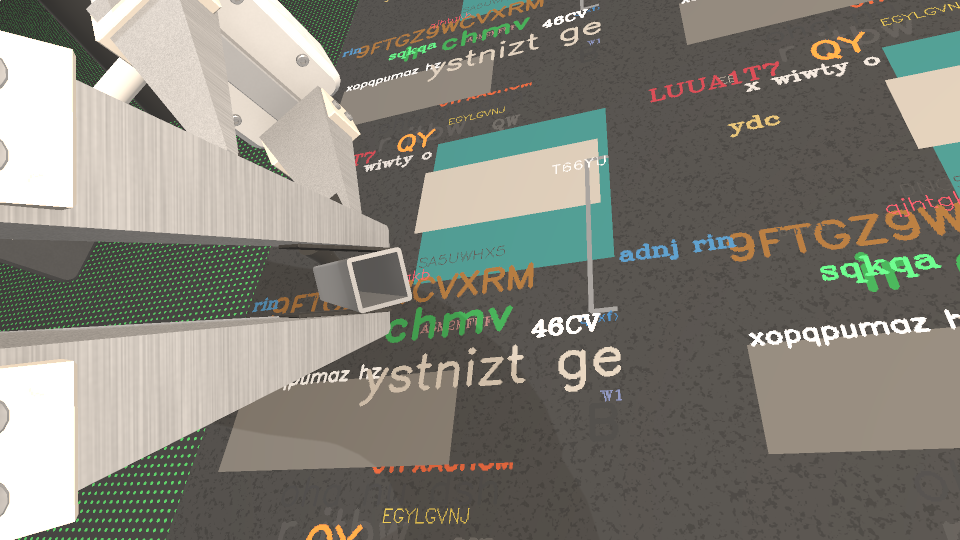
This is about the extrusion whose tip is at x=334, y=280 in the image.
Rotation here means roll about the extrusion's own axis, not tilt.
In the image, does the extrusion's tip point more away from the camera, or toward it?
Away
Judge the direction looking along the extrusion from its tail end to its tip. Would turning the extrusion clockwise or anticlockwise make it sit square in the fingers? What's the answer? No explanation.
Clockwise
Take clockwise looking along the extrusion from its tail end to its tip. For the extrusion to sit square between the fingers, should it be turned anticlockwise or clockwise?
Clockwise
